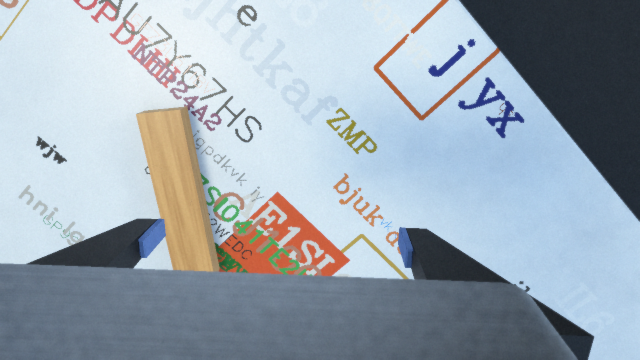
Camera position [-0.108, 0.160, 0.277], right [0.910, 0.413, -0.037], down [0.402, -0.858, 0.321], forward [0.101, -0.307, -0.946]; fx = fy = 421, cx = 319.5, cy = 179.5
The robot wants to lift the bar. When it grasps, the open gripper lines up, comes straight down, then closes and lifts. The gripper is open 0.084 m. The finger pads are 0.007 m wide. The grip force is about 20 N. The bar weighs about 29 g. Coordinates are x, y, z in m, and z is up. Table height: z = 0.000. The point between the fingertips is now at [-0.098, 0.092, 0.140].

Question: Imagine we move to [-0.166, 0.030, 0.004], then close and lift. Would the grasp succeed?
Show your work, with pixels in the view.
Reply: Open fingertips: [121, 179] and [241, 182]
Their height above the table: 0.004 m
Way in: clear.
The fingers overlap it by 0.009 m from their tips.
Width at the pads: 0.029 m
Once gripped, the pads press on it about 5° from head-on.
Weight: about 29 g
Center of mass: [181, 197], 0.012 m horizontally from the middle of where it's gripped
The pads can hold that.
Answer: Yes
